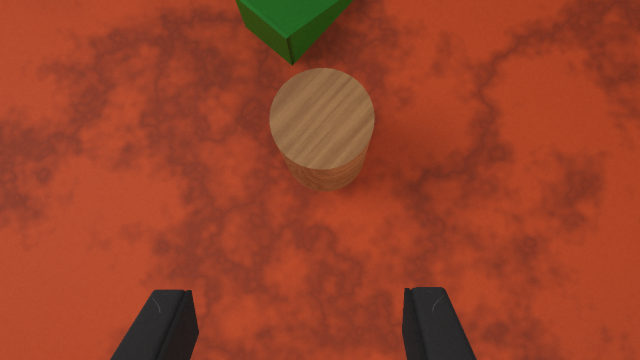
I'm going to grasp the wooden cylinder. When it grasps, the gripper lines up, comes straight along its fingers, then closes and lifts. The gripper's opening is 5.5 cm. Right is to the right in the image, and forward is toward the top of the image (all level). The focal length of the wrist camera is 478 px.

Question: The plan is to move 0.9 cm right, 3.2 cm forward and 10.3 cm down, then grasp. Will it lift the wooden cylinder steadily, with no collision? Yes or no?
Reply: No

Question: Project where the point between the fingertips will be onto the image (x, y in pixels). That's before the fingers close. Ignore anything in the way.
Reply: (332, 220)

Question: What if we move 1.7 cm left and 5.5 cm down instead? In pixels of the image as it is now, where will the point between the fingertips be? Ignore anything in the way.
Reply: (265, 294)

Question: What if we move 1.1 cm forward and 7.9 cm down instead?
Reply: (312, 264)

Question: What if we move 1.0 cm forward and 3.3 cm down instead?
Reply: (306, 270)

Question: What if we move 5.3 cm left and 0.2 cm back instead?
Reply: (99, 319)

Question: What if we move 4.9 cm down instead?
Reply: (308, 296)

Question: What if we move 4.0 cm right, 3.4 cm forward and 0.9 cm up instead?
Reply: (453, 178)

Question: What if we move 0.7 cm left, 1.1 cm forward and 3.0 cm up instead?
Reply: (254, 269)

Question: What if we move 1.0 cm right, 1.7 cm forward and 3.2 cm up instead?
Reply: (335, 241)
